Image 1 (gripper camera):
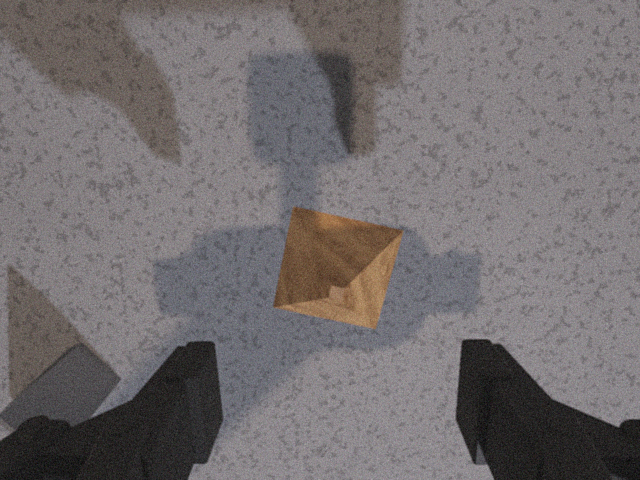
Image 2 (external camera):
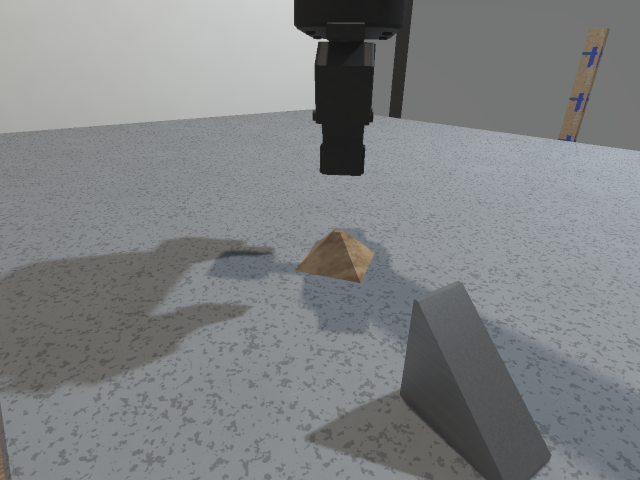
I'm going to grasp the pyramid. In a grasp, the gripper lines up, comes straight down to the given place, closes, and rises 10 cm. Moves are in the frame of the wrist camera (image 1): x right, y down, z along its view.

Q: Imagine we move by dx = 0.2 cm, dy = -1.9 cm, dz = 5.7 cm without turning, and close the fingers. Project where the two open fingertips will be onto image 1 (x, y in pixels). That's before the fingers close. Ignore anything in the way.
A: (261, 281) and (412, 279)

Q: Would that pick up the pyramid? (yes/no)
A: no

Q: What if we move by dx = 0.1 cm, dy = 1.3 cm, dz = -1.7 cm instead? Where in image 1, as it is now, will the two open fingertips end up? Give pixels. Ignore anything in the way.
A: (204, 471) and (489, 472)

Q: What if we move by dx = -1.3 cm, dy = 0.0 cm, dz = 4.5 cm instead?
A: (214, 338) and (378, 337)

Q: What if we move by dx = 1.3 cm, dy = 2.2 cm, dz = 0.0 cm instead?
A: (274, 469) and (513, 470)
